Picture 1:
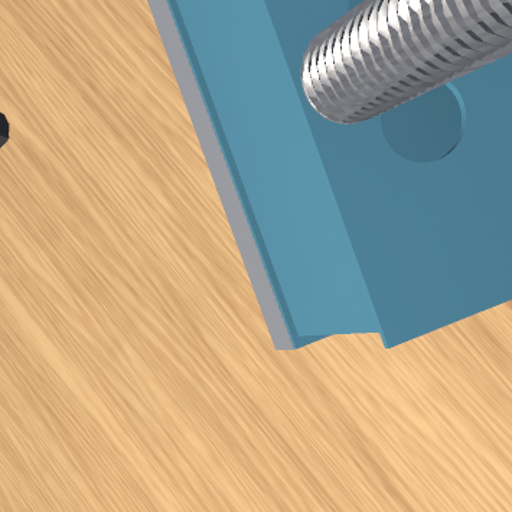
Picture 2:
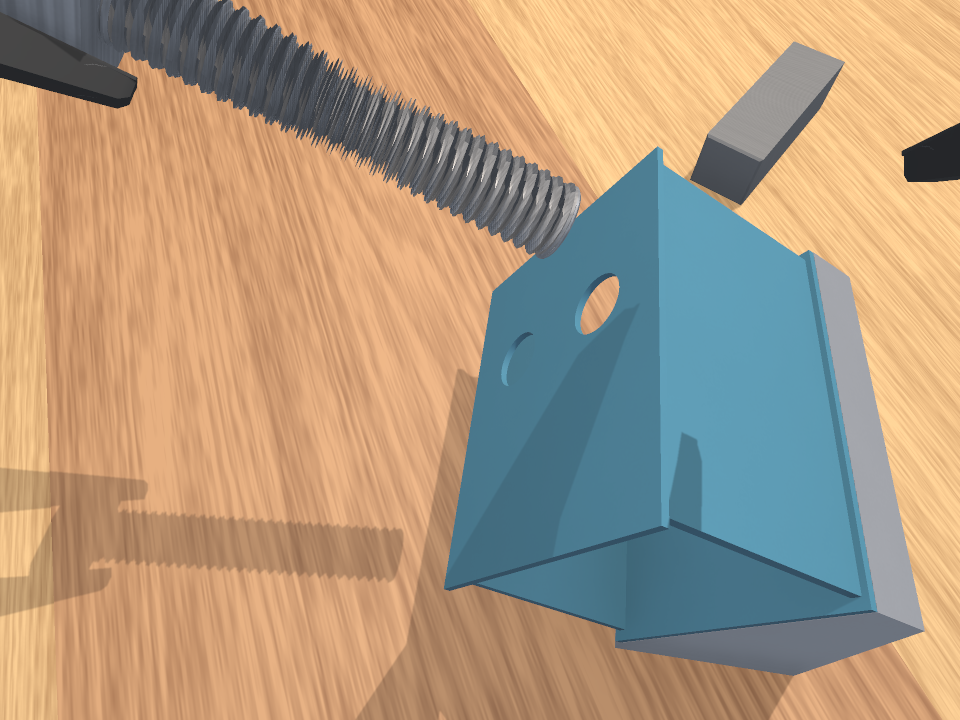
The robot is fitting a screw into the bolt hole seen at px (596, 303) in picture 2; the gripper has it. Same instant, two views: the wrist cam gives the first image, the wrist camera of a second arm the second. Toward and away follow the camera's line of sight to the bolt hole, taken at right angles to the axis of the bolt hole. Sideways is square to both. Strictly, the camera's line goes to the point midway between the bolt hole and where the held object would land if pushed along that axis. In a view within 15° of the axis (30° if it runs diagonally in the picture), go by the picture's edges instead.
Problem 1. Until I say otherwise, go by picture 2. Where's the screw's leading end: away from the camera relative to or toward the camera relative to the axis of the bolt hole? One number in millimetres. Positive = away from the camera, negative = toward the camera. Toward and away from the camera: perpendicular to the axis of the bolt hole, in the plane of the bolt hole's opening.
-28
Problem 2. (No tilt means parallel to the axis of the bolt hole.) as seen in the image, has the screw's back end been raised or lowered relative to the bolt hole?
it's been lowered.
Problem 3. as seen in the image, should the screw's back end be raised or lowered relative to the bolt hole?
it should be raised.
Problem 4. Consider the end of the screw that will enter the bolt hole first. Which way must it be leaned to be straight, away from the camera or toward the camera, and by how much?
Away from the camera, 5°
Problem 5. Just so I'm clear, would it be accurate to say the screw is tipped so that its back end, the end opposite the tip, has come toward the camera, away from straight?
No
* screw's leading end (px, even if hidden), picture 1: [345, 75]
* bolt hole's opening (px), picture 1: [423, 118]
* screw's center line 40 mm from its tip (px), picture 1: [455, 11]
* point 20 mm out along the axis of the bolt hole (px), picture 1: [462, 97]
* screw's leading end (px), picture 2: [559, 223]
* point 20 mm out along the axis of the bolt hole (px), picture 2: [543, 275]
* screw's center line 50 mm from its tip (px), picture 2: [369, 125]
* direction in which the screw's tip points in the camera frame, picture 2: [0.88, 0.38, 0.28]
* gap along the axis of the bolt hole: 36 mm
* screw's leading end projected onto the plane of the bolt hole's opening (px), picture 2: [667, 286]
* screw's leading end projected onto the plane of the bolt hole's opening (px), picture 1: [291, 115]
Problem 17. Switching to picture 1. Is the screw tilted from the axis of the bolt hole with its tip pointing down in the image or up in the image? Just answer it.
up
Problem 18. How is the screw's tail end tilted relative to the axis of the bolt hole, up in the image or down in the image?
down
